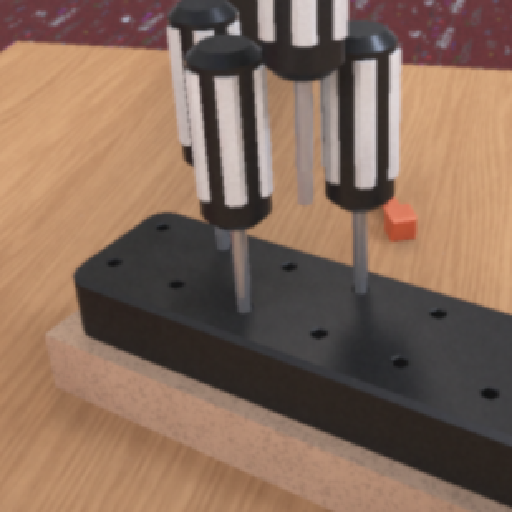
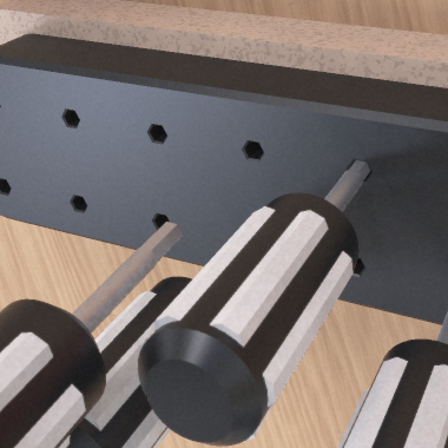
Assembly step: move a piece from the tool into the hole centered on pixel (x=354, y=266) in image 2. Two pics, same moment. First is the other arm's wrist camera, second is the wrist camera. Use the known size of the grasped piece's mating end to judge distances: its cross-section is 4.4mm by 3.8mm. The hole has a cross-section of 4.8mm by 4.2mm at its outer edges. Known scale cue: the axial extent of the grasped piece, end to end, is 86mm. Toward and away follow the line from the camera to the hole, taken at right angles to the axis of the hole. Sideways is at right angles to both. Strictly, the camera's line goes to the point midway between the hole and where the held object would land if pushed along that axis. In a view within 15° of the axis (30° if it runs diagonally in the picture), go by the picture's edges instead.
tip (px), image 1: (305, 202)
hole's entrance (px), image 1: (289, 266)
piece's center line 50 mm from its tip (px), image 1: (302, 12)
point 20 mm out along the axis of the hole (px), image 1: (286, 210)
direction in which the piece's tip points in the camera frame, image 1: [0.02, 0.89, 0.46]
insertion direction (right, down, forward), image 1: [0.04, 0.87, 0.49]
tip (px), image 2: (172, 230)
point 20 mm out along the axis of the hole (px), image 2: (325, 313)
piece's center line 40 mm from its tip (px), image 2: (44, 361)
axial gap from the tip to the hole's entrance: 42.2 mm
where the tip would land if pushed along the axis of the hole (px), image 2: (260, 146)
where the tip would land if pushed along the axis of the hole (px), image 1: (310, 333)

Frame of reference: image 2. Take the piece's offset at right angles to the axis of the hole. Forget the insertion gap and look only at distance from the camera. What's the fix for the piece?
Move it away from the camera.

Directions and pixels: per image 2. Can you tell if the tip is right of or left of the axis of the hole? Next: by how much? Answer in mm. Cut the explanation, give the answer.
left, 33.4 mm

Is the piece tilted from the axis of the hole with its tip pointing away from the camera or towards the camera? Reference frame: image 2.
towards

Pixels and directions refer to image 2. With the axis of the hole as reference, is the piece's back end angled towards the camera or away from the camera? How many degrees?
away, 2°

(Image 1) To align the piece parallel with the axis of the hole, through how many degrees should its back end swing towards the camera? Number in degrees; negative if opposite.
2

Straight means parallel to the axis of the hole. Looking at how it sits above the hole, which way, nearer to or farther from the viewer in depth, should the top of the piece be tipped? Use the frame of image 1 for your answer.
Toward the viewer
